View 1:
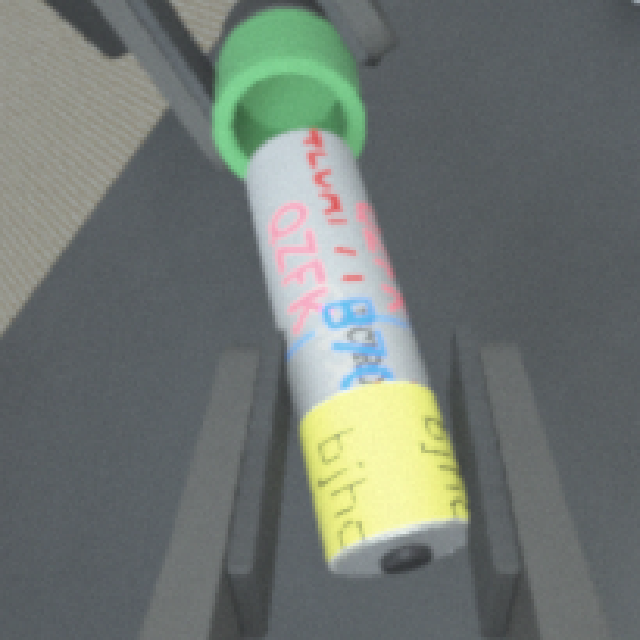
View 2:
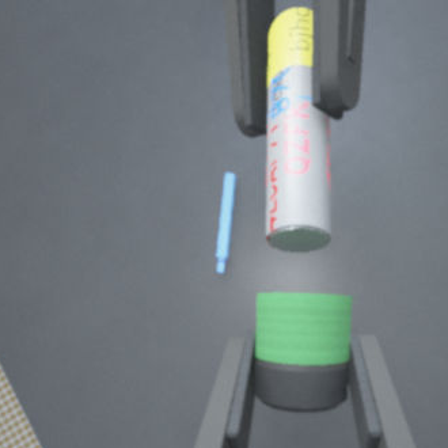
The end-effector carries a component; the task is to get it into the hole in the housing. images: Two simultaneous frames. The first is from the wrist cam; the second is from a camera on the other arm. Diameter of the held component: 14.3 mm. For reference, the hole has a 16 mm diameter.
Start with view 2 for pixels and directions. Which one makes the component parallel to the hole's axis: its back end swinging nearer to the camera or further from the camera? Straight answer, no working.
nearer
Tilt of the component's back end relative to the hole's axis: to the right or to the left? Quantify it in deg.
2° left
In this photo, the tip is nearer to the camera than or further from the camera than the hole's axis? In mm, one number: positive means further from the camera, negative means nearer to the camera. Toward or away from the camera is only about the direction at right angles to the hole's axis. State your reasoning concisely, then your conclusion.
View 2: tip at (298, 241), hole at (304, 295)
View 1: tip at (300, 172), hole at (290, 131)
Let g be the gap along the axis, d the offset away from view 2's camera, and s the offset to the right in view 2
s ≈ -1.8 mm
In view 2 it looks 11.8 mm out along the axis: 1.0 g - 0.04 d = 11.8
In view 1 it looks 5.1 mm out along the axis: 0.54 g + 0.67 d + 0.52 s = 5.1
Solving: g = 11.8 mm, d = -0.5 mm
So: -0.5
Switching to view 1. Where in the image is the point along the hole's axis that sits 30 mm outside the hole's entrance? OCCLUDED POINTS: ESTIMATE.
(298, 281)
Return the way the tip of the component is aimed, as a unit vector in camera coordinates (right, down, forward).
[-0.22, -0.84, 0.50]
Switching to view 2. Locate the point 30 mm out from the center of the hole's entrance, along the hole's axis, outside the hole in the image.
(309, 157)
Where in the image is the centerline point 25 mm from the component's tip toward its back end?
(298, 137)
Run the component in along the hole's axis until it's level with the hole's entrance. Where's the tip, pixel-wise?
(296, 295)
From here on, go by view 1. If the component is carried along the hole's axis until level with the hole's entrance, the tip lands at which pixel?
(297, 121)
